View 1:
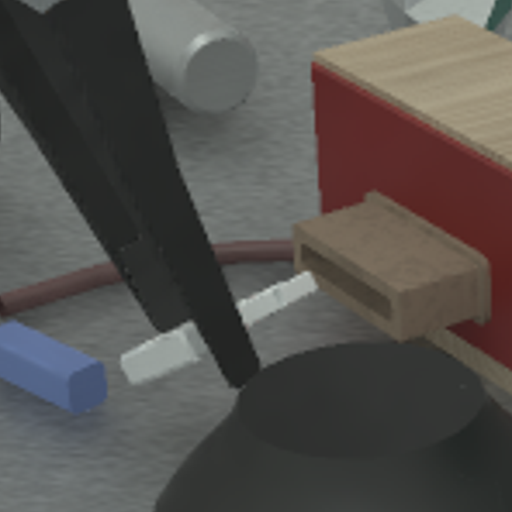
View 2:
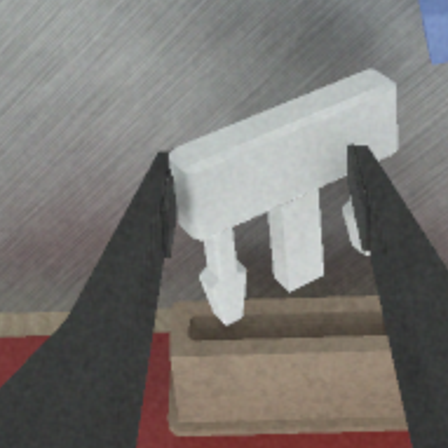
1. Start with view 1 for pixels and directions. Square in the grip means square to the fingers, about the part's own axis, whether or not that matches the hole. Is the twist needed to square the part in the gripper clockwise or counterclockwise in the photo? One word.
clockwise

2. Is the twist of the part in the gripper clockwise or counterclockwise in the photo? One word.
counterclockwise

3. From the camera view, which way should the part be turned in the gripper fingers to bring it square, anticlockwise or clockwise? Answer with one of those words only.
clockwise

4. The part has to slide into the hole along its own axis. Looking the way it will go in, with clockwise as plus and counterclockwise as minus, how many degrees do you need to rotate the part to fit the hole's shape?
+32°

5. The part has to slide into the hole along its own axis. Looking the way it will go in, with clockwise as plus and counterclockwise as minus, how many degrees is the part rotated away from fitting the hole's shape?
-32°

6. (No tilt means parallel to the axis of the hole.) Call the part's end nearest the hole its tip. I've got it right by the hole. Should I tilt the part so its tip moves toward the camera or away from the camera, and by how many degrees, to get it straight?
Tip away from the camera, 2°

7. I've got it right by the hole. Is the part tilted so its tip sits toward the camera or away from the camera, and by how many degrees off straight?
Tip toward the camera, 2°

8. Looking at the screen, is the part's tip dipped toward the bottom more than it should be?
No

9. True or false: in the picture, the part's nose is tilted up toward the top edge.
True

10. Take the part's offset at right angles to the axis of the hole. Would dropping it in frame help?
Yes

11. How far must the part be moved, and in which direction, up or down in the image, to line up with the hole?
1.8 mm down
